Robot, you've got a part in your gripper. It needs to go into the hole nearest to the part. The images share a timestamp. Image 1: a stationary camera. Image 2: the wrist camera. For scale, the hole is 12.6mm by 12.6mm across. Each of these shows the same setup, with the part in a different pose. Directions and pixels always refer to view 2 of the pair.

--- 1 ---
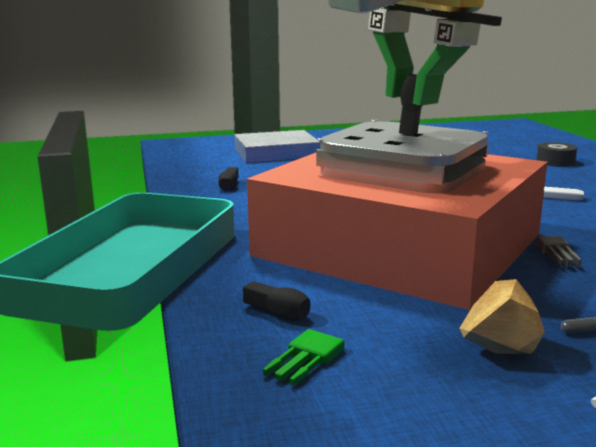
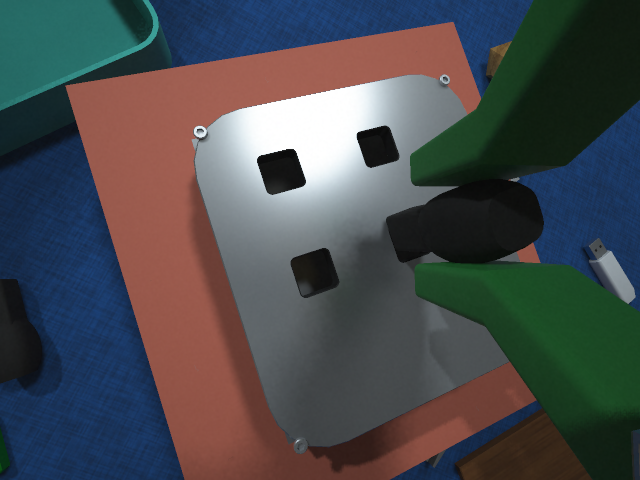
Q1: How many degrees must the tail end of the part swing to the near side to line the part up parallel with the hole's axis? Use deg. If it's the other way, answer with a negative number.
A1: 0
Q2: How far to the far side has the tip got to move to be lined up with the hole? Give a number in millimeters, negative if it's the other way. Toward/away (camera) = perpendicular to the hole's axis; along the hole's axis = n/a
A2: 1.1
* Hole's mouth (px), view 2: (410, 239)
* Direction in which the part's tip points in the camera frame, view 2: [-0.24, 0.02, 0.97]

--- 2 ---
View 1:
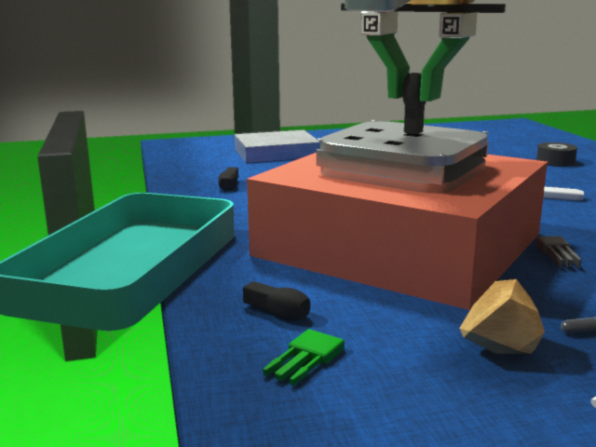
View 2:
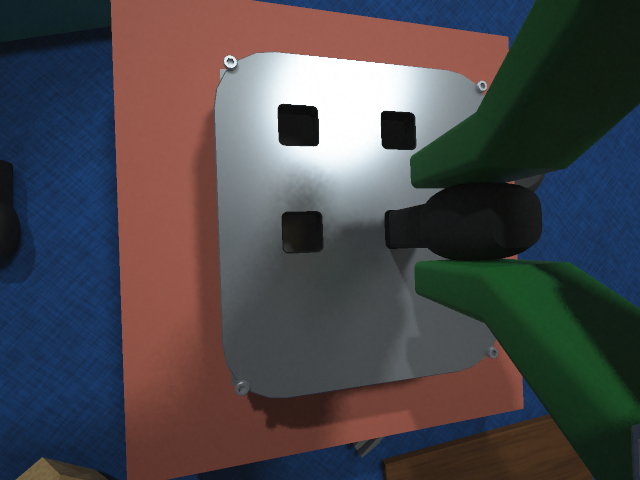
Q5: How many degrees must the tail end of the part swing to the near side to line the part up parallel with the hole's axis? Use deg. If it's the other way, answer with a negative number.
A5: 0
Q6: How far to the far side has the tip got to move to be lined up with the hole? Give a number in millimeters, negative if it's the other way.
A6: 0.0
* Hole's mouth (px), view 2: (402, 229)
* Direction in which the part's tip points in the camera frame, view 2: [-0.24, 0.02, 0.97]

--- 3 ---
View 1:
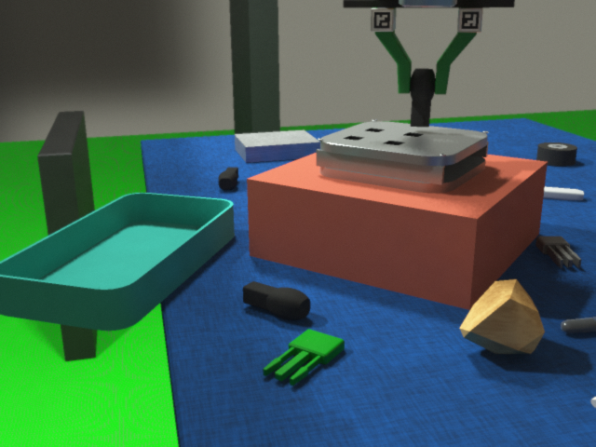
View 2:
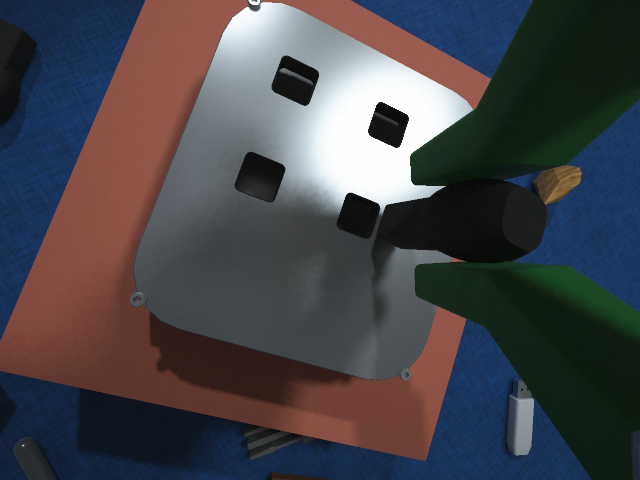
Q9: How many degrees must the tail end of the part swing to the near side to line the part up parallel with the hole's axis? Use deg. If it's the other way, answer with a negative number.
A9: 8
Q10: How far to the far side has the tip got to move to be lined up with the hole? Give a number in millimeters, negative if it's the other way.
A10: -10.3
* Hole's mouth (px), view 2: (358, 215)
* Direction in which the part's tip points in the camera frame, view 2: [-0.38, 0.00, 0.92]

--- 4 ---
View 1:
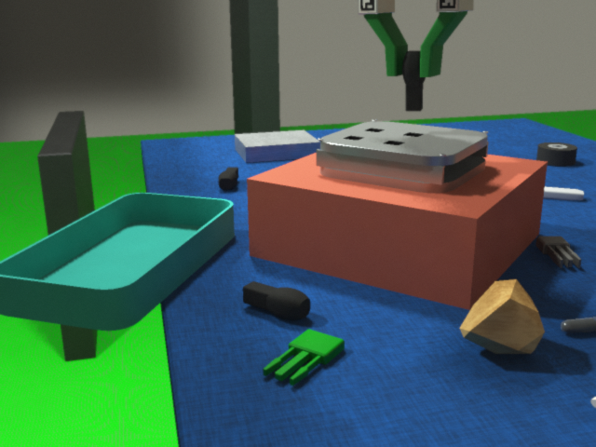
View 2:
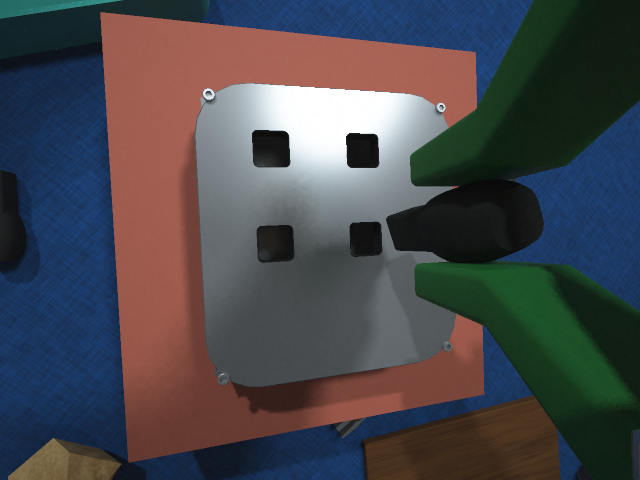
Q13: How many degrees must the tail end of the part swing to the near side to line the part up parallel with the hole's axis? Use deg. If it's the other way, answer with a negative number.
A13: 0
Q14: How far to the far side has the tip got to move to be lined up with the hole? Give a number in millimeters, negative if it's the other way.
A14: -6.9
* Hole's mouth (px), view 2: (366, 239)
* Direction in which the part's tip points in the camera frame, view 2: [-0.24, 0.02, 0.97]
